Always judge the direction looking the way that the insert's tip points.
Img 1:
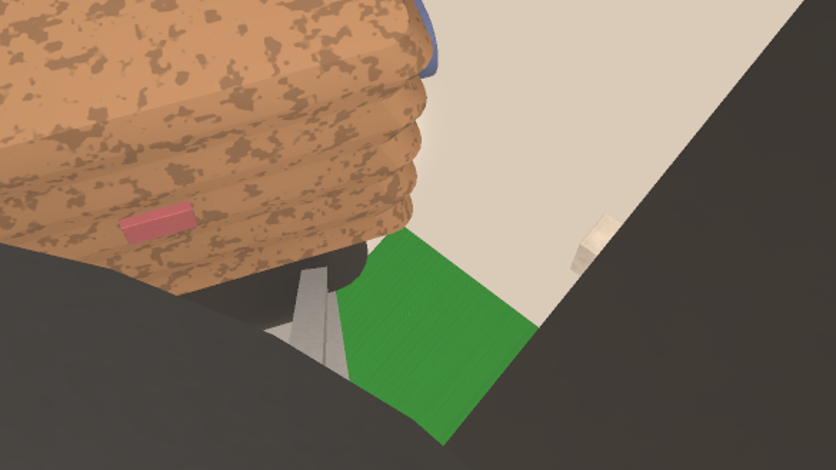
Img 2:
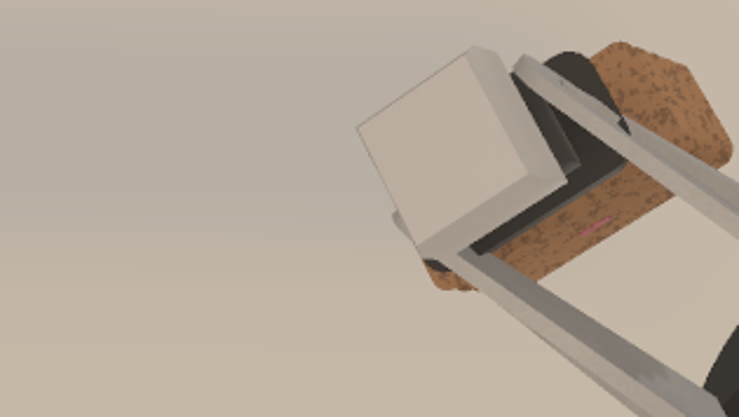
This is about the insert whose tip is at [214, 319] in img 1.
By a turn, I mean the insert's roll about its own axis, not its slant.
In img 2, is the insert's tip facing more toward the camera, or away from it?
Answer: toward
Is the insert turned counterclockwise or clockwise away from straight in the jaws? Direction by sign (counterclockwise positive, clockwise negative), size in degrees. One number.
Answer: 18
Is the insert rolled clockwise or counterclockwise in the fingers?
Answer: counterclockwise
